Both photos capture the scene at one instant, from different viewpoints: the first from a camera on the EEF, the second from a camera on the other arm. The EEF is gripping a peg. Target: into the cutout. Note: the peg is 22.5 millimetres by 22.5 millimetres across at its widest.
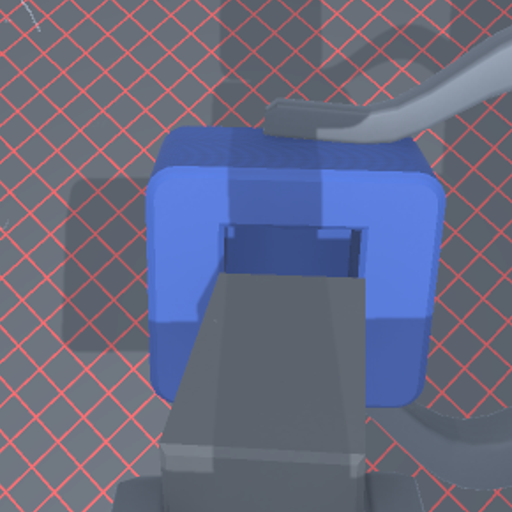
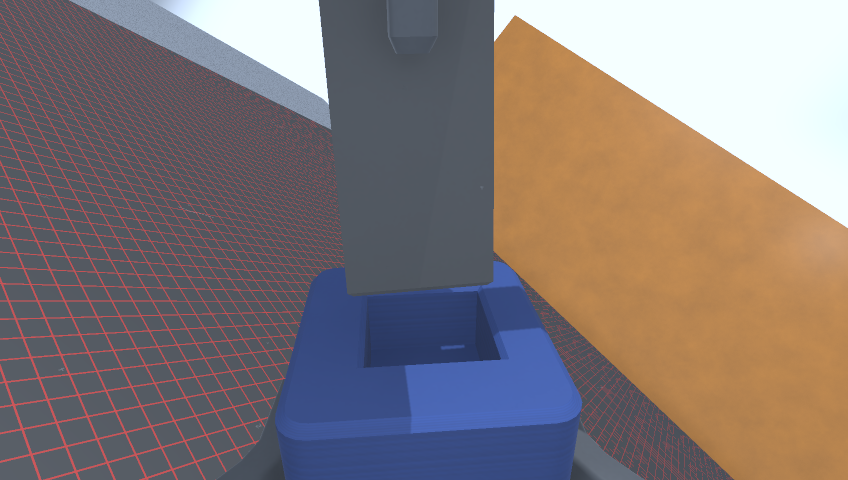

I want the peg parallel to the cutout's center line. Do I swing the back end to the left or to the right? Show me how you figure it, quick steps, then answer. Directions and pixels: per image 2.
Tip at x=414, y=267
30 mm back along its center line: x=405, y=87
If it were straight, that would be at x=410, y=88
The difference has a component of 5.6 px to the left
At about 6.55 px/mm, that's 5.6 / 6.55 = 0.9 mm
Its back end leans asin(0.9 / 30) = 2° that way, so its tip points to the right
Answer: Right

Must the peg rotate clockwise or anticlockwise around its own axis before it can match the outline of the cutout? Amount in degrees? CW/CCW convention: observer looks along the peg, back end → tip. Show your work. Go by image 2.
Across its tip, its midline runs from x=354, y=271 to x=472, y=262
Matched to the cutout, that would run from x=354, y=270 to x=473, y=263
So it's rolled about 2° anticlockwise
Answer: Clockwise, 2 deg

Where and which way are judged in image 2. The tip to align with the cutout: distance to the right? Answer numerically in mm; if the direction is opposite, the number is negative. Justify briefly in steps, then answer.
Tip at x=414, y=267, cutout at x=427, y=320
Gap along the axis ≈ 11.2 mm
Pushed straight in, it lands at x=415, y=321
Its miss has a component of 11.7 px to the left
Scale that way ≈ 5.42 px/mm
Offset = 11.7 / 5.42 = 2.2 mm
Answer: 2.2

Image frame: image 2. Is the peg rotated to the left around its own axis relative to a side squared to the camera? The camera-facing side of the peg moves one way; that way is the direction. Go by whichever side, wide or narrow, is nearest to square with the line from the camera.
No

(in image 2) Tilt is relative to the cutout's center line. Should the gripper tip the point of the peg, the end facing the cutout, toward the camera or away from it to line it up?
Away from it

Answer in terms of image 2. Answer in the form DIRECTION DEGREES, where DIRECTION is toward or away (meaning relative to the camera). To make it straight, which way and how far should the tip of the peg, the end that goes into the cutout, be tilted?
away 7
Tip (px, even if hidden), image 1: x=292, y=336
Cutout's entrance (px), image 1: x=290, y=292
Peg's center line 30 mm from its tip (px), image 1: x=273, y=456
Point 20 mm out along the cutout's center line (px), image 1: x=295, y=353
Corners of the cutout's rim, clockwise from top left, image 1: x=224, y=229, x=362, y=232, x=352, y=352, x=223, y=349
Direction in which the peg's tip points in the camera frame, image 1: [0.10, -0.40, 0.91]
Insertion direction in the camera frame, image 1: [-0.02, -0.38, 0.92]
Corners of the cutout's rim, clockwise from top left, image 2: x=367, y=292, x=477, y=286, x=501, y=355, x=363, y=363
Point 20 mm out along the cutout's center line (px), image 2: x=426, y=220
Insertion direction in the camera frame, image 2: [0.01, 0.91, 0.41]
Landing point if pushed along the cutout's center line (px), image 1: x=290, y=303

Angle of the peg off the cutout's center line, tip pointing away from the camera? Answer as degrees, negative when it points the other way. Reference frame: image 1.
0
